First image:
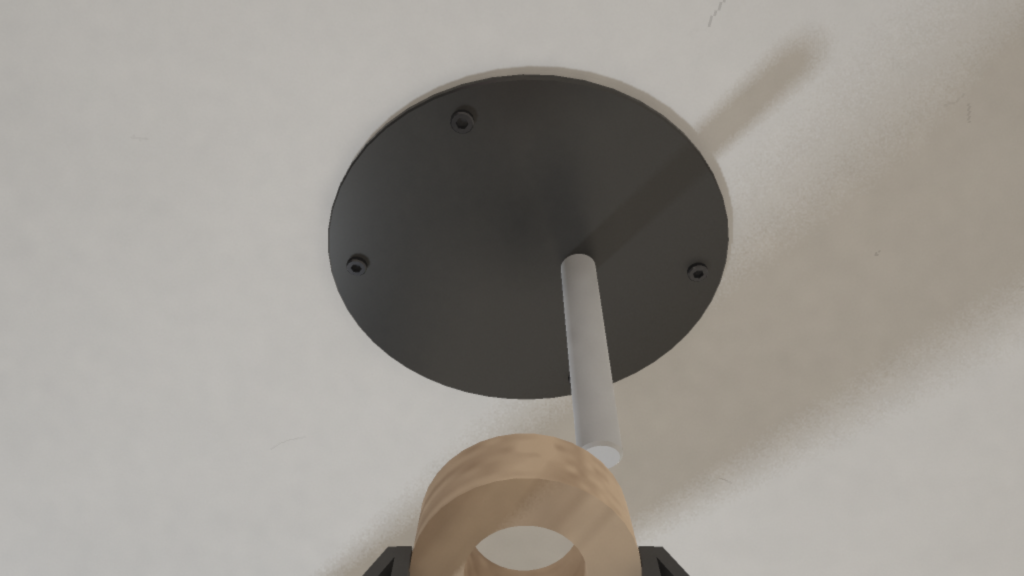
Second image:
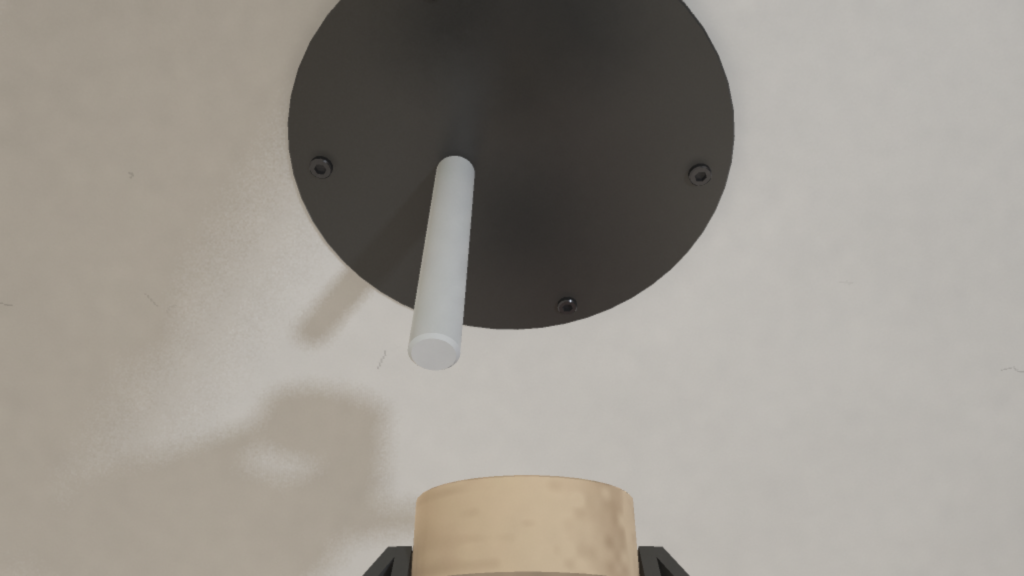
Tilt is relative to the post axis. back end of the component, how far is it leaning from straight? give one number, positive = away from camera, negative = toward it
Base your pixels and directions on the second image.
+21°
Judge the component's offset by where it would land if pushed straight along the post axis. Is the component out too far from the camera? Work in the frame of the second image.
Yes
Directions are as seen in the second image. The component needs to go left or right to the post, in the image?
Left
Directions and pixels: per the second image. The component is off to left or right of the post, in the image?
Right
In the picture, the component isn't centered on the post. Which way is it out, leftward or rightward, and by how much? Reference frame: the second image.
Rightward, 16.7 mm
